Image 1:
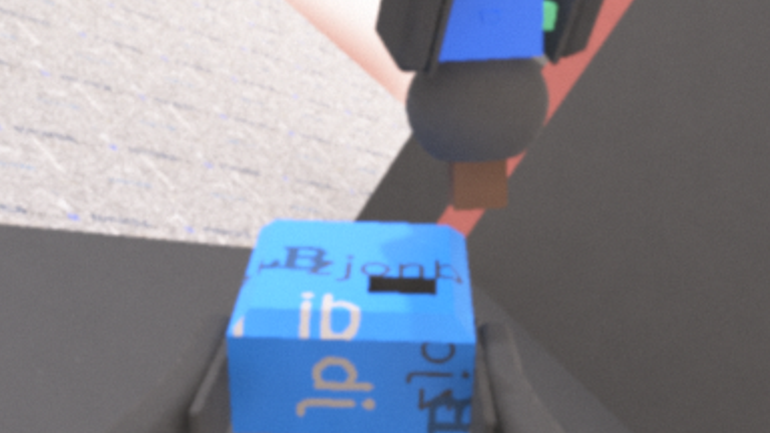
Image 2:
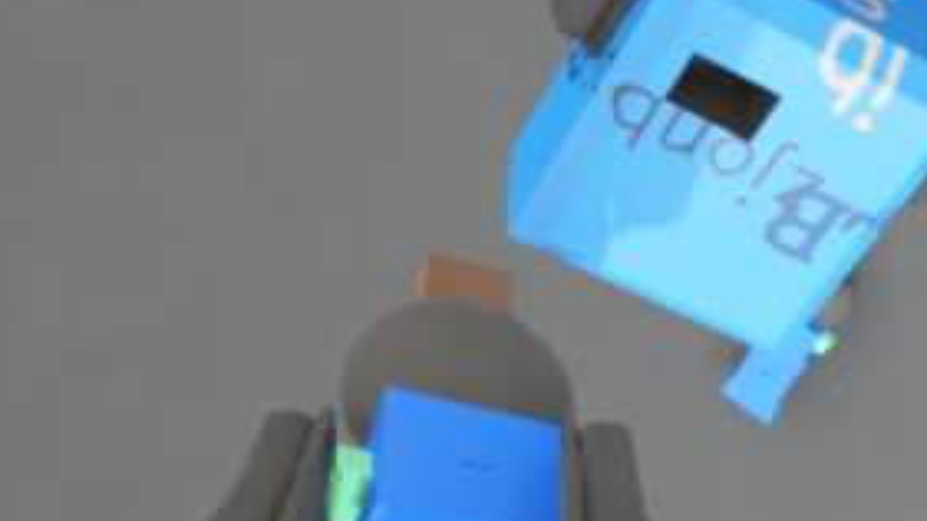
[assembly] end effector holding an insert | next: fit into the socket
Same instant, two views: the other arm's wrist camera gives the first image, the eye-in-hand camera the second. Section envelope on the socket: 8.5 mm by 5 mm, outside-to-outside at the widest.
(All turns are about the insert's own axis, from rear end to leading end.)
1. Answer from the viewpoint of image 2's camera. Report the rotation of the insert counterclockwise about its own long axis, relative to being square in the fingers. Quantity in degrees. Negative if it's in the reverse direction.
-16

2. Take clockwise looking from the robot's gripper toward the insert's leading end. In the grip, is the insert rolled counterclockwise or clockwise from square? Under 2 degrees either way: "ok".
clockwise
